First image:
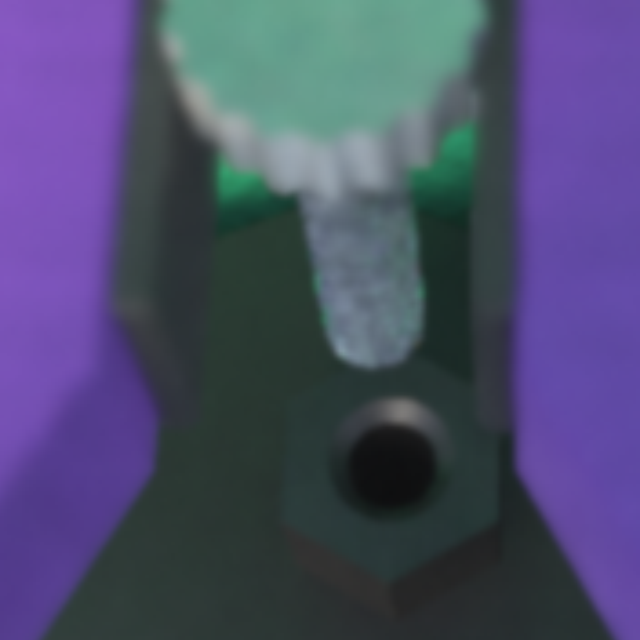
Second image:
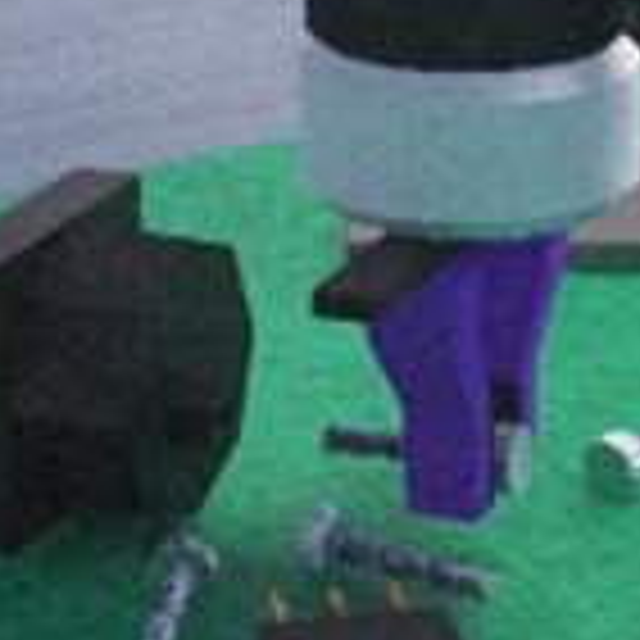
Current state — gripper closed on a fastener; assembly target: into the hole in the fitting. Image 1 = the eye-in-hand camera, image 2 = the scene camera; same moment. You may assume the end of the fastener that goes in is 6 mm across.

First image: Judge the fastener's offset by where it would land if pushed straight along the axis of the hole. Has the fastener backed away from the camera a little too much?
Yes
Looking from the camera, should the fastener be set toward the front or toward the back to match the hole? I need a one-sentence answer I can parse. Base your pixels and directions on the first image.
It should be set toward the front.
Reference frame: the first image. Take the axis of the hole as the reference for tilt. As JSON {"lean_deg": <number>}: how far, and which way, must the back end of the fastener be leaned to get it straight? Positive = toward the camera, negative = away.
{"lean_deg": -2}
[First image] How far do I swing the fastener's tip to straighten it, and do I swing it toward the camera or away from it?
2°, toward the camera
